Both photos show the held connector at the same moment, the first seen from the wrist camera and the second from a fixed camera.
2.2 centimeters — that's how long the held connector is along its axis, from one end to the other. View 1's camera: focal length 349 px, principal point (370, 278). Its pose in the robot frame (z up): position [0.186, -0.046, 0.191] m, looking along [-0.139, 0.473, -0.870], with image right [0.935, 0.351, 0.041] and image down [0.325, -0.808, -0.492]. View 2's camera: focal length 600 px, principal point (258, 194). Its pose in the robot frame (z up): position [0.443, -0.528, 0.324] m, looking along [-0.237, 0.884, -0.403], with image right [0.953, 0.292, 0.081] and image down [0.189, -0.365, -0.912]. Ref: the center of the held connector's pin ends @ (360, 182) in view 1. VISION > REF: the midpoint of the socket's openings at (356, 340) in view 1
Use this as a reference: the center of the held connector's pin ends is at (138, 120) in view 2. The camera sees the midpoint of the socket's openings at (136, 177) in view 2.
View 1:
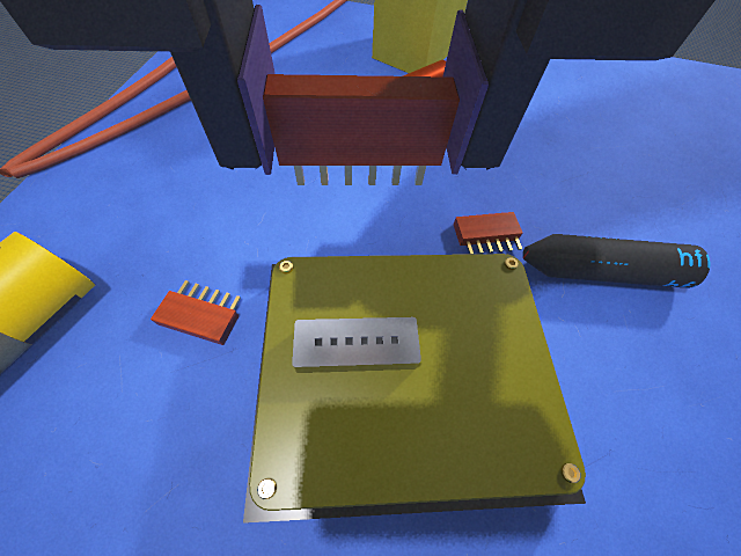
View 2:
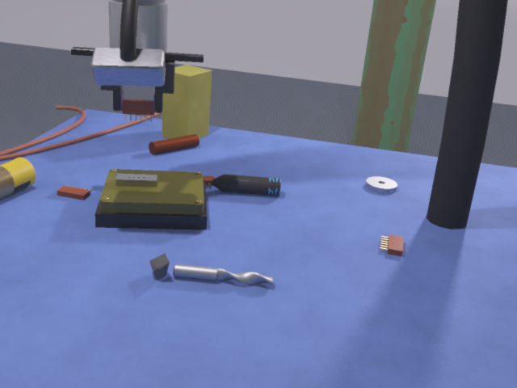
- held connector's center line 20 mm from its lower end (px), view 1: (362, 95)
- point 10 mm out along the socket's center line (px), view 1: (357, 330)
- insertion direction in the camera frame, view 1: [-0.04, 0.49, 0.87]
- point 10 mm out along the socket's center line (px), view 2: (136, 168)
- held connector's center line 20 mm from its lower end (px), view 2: (138, 101)
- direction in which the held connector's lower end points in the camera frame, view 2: [-0.08, 0.91, 0.40]
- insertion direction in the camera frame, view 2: [-0.08, 0.91, 0.40]
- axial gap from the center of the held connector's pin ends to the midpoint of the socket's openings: 0.055 m
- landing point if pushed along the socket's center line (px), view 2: (138, 171)
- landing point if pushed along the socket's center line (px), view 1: (357, 296)

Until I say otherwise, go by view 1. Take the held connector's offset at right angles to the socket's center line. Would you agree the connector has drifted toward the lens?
No
